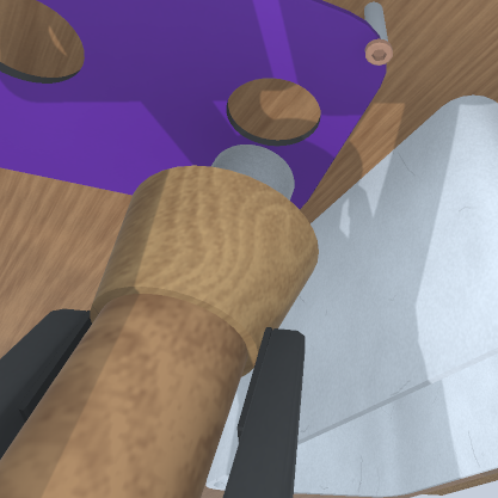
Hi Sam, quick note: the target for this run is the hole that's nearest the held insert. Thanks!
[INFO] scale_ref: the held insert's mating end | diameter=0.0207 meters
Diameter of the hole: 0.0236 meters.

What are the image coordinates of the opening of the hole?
(274, 114)
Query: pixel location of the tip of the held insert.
(255, 174)
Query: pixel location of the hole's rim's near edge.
(281, 79)
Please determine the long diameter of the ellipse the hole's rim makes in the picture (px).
95
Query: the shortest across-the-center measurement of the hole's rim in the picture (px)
67
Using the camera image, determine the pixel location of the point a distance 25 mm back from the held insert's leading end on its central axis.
(210, 265)
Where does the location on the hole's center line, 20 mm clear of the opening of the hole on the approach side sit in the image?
(262, 178)
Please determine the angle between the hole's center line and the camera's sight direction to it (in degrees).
44
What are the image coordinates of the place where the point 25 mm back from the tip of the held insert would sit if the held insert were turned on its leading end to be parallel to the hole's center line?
(234, 275)
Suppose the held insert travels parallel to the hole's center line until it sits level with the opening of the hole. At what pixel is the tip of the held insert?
(261, 145)
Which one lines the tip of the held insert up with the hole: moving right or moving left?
Right
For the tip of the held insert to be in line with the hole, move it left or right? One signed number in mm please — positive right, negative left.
1.7
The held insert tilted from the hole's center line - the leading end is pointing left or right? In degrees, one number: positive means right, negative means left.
11
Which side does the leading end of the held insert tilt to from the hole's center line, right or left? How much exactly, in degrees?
11° right
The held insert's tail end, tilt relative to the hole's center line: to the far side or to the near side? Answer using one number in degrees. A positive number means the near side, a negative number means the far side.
5
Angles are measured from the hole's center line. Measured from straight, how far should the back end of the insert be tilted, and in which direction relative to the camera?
5°, away from the camera
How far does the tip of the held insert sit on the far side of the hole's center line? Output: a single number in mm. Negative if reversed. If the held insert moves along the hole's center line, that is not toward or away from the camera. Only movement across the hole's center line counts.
12.0
